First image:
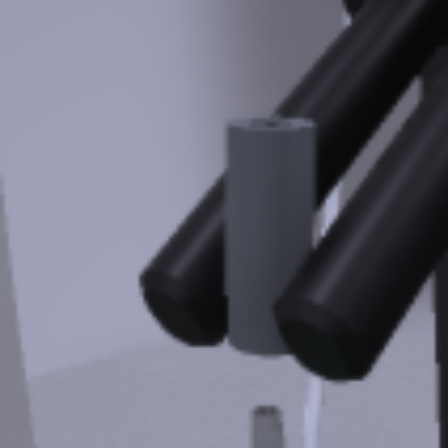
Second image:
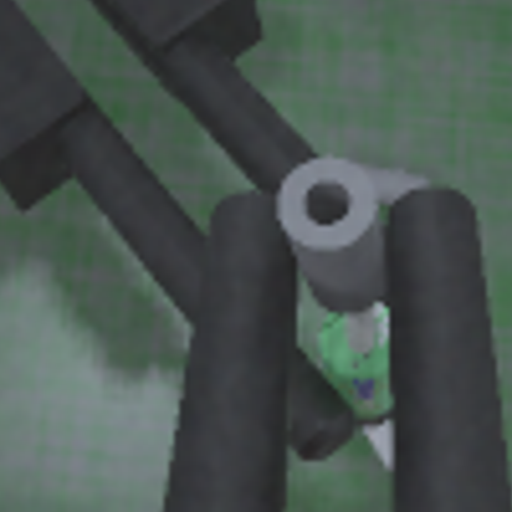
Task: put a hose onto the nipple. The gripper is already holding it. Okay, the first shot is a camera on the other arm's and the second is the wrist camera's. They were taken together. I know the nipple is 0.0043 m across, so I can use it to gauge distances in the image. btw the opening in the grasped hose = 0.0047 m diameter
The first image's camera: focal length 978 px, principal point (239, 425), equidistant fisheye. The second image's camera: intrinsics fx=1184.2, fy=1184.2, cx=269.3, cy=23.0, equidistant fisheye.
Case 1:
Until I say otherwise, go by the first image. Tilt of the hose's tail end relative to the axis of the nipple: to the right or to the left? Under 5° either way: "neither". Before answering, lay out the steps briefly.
Leading end at (269, 342)
20 mm back along its center line: (270, 173)
If it were straight, that would be at (259, 173)
The difference has a component of 10.9 px to the right
At about 9.08 px/mm, that's 10.9 / 9.08 = 1.2 mm
Its tail end leans asin(1.2 / 20) = 3° that way, so its leading end points to the left
=> neither
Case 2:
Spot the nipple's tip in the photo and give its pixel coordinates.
(266, 411)
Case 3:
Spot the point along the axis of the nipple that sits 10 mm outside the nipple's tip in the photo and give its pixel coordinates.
(261, 333)
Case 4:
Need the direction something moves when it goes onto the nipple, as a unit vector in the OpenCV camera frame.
[0.06, 0.91, 0.42]
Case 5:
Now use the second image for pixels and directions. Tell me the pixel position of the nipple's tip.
(359, 298)
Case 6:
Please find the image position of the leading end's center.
(348, 276)
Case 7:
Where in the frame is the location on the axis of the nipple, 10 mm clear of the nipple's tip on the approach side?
(357, 273)
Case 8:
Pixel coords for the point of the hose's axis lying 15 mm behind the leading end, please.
(336, 236)
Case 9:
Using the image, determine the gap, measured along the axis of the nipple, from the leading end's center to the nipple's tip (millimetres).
9.1 mm
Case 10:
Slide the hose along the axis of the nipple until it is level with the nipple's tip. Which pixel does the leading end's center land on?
(350, 299)
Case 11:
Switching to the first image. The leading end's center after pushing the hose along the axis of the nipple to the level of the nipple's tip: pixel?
(273, 413)
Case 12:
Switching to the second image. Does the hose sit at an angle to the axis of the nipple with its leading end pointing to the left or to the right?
Right
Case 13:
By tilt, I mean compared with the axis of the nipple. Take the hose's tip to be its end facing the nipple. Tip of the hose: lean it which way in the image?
Left
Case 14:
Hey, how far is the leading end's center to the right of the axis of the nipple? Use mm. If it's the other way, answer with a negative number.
-1.1
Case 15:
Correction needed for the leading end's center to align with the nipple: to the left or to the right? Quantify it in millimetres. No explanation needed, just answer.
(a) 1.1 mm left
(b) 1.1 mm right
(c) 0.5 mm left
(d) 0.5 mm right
b
